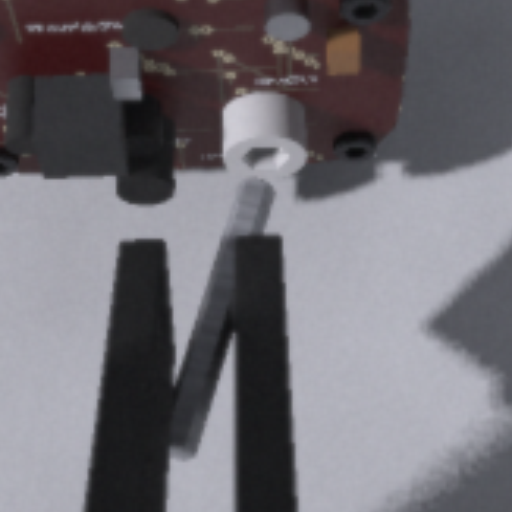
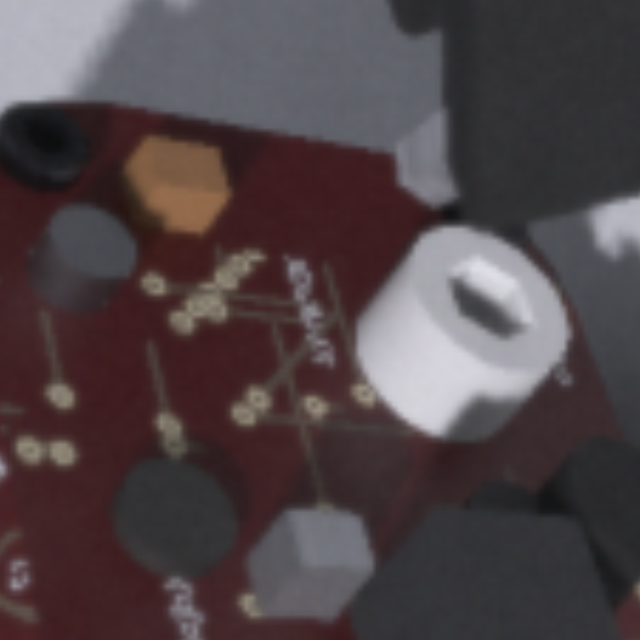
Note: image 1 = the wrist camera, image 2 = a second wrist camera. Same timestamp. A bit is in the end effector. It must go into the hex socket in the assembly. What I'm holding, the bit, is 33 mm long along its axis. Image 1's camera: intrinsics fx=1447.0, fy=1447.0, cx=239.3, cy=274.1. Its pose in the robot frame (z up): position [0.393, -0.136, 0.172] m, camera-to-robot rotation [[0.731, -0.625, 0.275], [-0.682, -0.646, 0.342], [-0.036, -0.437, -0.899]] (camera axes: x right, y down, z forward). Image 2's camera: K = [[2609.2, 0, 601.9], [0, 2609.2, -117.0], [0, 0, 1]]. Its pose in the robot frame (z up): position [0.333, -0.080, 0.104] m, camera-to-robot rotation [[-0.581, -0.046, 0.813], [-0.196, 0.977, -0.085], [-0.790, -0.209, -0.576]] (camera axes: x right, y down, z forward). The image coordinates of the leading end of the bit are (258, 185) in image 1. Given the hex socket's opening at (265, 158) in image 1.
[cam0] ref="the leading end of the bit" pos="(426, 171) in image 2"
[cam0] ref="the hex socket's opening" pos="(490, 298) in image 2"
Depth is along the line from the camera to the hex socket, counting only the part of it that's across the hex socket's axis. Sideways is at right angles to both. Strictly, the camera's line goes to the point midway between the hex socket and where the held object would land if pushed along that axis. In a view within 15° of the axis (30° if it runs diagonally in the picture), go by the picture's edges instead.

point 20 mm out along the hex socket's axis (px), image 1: (271, 309)
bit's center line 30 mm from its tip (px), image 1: (181, 430)
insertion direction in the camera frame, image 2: [-0.53, 0.70, 0.47]
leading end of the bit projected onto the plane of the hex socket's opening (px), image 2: (336, 289)
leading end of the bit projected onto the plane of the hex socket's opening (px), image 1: (255, 113)
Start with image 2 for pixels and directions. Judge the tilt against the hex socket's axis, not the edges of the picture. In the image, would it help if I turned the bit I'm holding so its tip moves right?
Yes
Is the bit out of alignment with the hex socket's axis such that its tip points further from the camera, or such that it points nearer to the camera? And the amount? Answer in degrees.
further, 14°
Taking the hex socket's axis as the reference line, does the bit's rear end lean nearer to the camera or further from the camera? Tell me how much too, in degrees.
nearer, 14°
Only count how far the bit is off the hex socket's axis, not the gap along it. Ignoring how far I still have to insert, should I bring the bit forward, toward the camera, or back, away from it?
I should bring it back.
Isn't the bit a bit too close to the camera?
Yes
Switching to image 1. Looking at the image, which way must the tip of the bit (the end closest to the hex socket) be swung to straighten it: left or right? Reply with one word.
left
